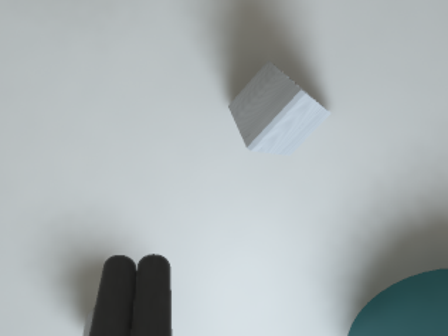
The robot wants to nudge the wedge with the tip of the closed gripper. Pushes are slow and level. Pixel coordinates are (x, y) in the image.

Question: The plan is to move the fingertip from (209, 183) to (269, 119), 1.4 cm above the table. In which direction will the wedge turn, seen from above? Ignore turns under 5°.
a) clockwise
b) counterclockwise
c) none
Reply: c
